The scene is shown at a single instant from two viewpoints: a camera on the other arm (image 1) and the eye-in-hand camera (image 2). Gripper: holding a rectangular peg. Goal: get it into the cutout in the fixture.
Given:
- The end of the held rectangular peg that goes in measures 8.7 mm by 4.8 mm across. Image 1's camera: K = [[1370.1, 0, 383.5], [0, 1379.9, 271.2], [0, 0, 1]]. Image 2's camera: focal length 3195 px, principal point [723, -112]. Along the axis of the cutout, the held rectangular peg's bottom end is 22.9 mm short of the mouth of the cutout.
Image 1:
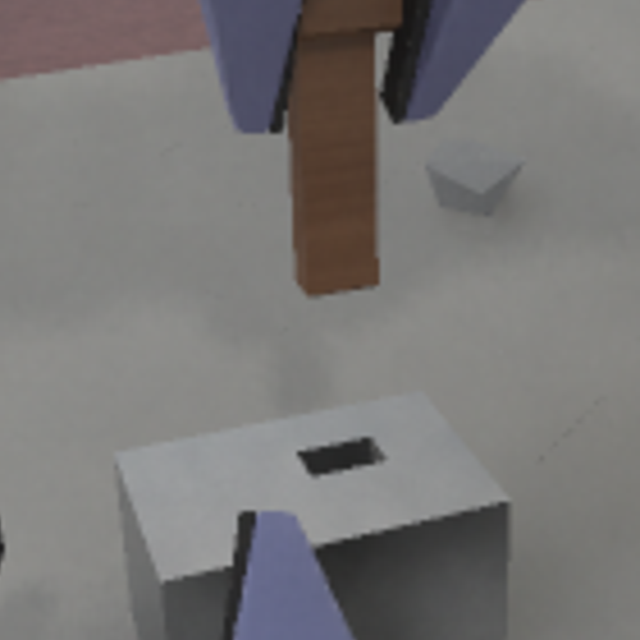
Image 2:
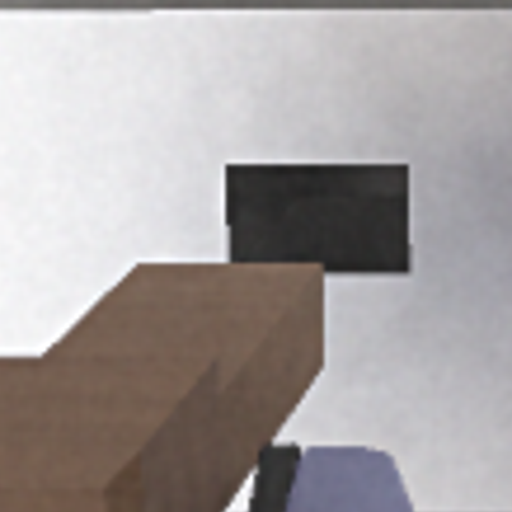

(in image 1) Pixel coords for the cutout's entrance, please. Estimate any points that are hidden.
[341, 456]

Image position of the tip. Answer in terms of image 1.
[336, 285]

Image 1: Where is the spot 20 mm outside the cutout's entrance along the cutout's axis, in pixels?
[337, 310]

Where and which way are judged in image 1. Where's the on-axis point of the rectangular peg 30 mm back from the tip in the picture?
[329, 31]

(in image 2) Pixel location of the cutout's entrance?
[317, 219]

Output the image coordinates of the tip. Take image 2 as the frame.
[233, 311]

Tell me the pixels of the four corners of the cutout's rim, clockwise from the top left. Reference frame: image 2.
[224, 164], [408, 164], [410, 275], [228, 274]

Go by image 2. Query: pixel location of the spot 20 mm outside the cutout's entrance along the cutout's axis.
[242, 308]

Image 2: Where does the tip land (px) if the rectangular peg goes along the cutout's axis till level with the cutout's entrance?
[320, 210]

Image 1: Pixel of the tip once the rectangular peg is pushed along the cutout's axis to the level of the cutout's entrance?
[341, 454]
